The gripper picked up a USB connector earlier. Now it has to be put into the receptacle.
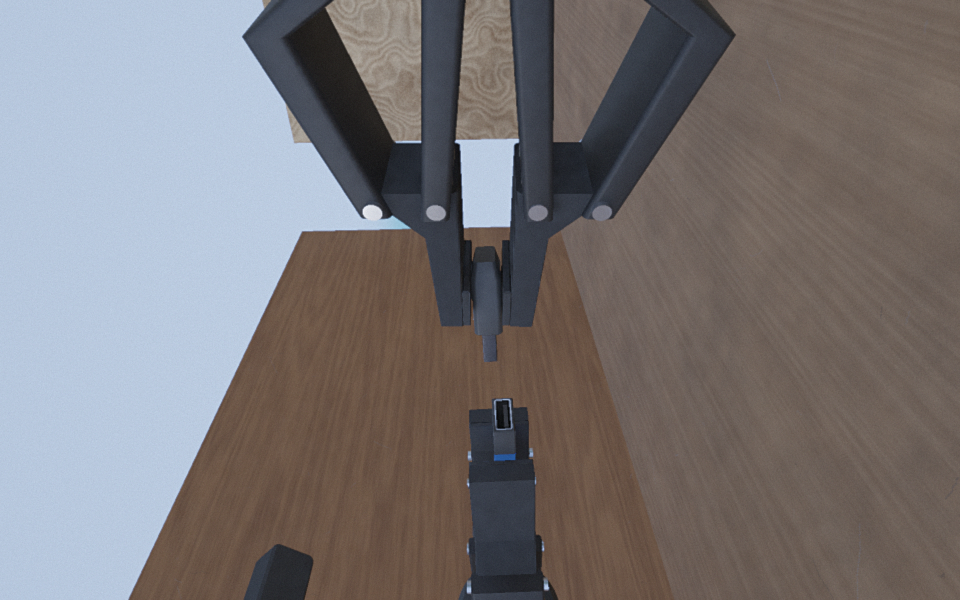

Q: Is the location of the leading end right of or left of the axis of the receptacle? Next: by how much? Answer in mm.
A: left, 3.2 mm

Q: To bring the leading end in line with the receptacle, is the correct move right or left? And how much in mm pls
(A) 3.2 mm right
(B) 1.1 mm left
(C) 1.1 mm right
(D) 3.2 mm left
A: A

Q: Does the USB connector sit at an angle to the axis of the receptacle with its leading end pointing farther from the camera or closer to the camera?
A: closer

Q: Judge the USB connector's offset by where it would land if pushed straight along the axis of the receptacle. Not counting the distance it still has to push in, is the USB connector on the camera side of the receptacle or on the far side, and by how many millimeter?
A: On the far side, 10.6 mm.
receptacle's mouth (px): (503,414)
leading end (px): (490,350)
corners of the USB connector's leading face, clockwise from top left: (484,340), (497,339), (497,362), (483,362)
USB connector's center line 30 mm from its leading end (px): (486,275)
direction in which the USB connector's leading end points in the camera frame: [0.06, 0.83, 0.55]
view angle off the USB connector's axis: 51.0 degrees
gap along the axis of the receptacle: 21.0 mm
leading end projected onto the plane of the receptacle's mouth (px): (493,391)
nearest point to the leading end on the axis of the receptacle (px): (501,373)
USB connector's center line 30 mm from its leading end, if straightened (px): (486,281)
